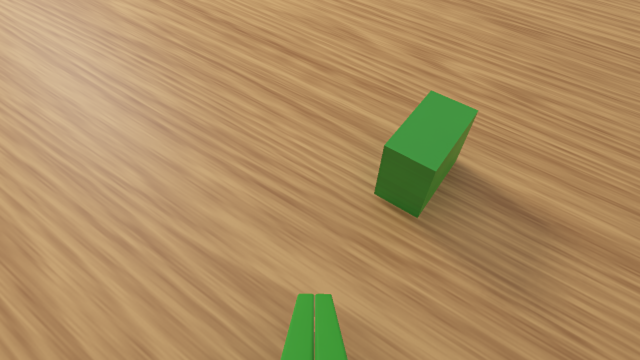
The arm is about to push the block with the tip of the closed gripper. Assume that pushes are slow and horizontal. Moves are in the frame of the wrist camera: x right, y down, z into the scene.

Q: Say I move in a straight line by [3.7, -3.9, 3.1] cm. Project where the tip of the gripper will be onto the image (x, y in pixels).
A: [404, 183]

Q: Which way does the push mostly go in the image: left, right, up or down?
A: up

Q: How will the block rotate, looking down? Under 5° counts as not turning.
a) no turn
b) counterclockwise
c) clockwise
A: a

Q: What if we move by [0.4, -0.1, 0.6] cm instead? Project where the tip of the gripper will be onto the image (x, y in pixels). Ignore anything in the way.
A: [324, 293]

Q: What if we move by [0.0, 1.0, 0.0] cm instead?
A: [314, 330]
